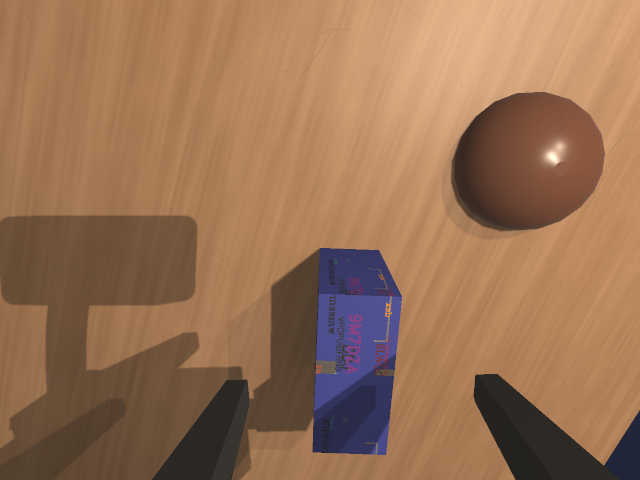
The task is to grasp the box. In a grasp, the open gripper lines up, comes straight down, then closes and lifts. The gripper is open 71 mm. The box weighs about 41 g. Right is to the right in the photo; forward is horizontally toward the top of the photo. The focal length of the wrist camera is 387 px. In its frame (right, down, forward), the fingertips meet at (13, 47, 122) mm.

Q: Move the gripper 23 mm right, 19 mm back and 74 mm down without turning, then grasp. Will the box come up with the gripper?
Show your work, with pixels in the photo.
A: Open fingertips: (322, 330) and (461, 326)
Their height above the table: 28 mm
Way in: a finger hits the box at (322, 379).
Answer: No
